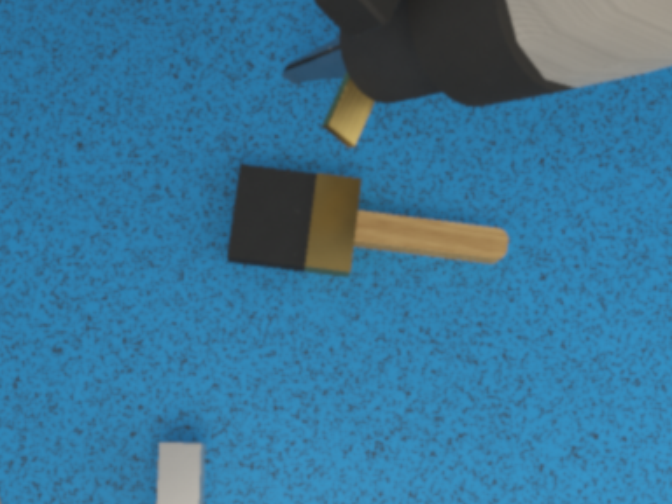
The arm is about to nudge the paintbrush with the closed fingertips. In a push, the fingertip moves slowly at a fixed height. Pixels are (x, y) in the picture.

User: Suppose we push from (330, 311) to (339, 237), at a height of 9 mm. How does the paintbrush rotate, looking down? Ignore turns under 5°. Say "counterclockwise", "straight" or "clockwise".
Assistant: straight
